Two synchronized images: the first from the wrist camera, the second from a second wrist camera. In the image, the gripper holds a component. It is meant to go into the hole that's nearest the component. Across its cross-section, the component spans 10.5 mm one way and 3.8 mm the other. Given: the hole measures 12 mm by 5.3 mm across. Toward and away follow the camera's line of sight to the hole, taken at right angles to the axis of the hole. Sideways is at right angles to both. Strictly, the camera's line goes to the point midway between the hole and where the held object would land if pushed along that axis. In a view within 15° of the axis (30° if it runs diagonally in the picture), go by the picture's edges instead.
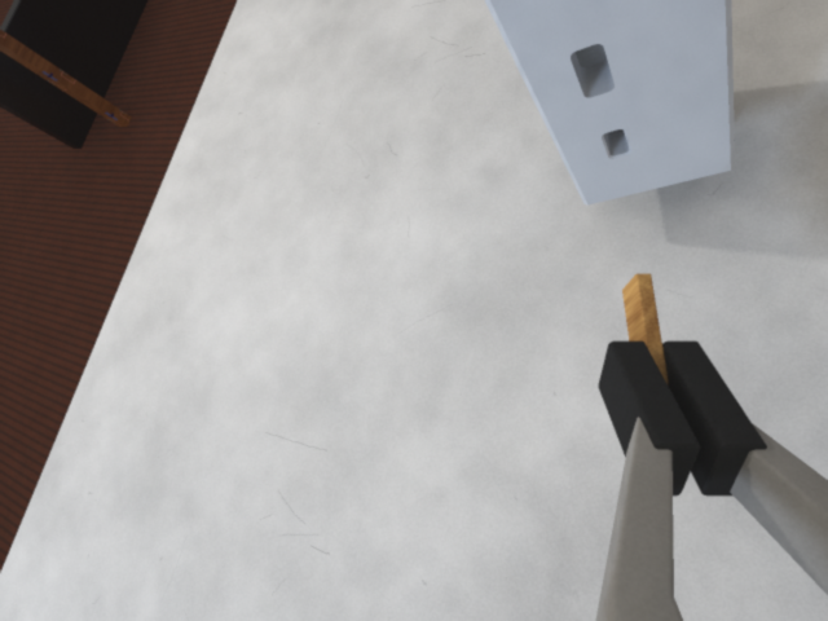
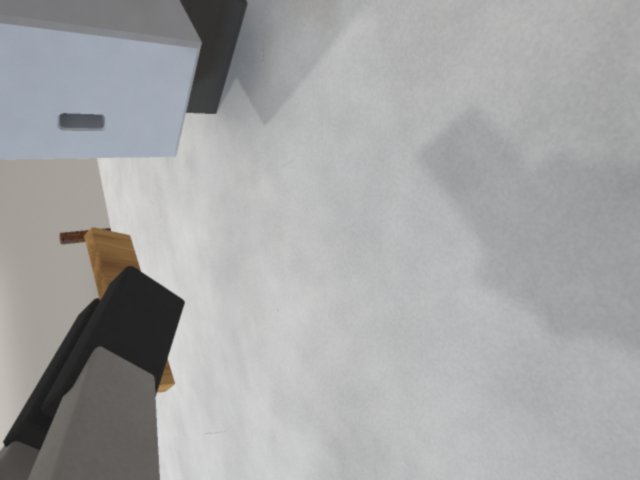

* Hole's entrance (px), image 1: (616, 144)
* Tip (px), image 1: (636, 282)
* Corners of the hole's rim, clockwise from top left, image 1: (602, 135), (623, 129), (630, 153), (611, 158)
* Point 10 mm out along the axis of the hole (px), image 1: (621, 175)
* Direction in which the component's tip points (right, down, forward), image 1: [0.00, -0.94, 0.35]
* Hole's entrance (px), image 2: (83, 122)
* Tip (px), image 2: (108, 235)
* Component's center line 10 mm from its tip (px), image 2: (117, 268)
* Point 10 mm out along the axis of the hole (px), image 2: (89, 145)
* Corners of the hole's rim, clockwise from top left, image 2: (59, 114), (105, 115), (104, 129), (59, 128)
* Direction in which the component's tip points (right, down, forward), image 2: [-0.43, -0.78, 0.45]
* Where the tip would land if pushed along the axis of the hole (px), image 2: (76, 122)
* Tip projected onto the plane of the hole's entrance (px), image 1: (615, 141)

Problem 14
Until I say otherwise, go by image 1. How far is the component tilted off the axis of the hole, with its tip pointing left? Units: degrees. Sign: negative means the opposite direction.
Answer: 0

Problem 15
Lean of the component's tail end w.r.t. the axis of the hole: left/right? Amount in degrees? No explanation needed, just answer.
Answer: 0 deg

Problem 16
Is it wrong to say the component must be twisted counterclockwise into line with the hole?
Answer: No

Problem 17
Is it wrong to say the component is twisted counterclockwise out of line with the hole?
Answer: Yes

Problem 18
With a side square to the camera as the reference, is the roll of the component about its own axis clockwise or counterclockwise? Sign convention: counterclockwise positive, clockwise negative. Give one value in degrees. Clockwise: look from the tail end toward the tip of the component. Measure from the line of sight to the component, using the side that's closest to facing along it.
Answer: -23

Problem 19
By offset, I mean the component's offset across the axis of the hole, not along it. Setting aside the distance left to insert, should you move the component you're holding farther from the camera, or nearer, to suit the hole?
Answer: Farther

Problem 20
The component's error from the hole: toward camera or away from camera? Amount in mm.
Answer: Toward camera, 1.6 mm.
